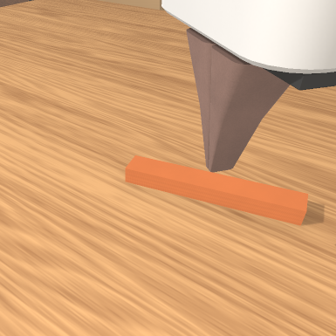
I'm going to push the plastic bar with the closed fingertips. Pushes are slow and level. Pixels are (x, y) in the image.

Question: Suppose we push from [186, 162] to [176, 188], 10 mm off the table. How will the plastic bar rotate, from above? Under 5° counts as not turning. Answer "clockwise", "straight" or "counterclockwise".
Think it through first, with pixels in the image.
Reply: In the image, it goes mostly down.
The center of mass is at [210, 187].
The push's line passes left of the center of mass.
Pushing down, left of the center of mass, turns it counterclockwise.
Answer: counterclockwise
